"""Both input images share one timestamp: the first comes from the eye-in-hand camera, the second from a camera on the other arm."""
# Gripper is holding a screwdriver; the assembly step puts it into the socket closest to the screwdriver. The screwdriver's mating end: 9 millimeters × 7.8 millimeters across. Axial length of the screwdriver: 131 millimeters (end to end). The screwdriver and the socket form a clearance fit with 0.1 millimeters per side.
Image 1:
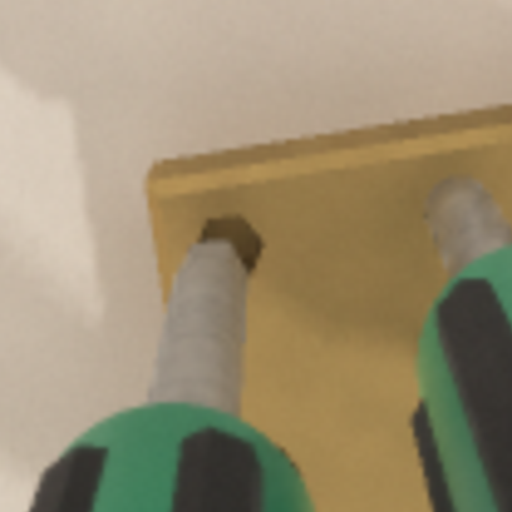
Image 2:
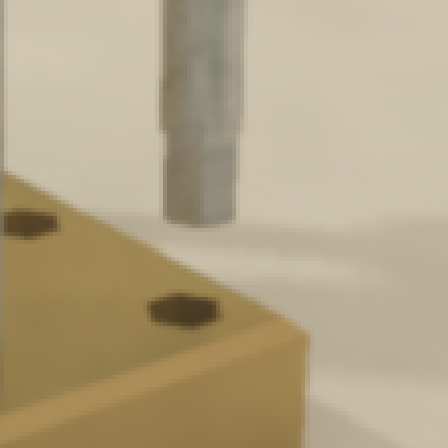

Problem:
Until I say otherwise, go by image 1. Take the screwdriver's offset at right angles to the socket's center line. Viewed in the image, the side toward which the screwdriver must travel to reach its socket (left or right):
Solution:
Right

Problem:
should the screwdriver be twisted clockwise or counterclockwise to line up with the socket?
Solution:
counterclockwise

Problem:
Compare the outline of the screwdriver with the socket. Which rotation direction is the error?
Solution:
Clockwise

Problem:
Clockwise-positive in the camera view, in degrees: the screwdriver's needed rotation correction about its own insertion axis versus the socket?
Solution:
-9°
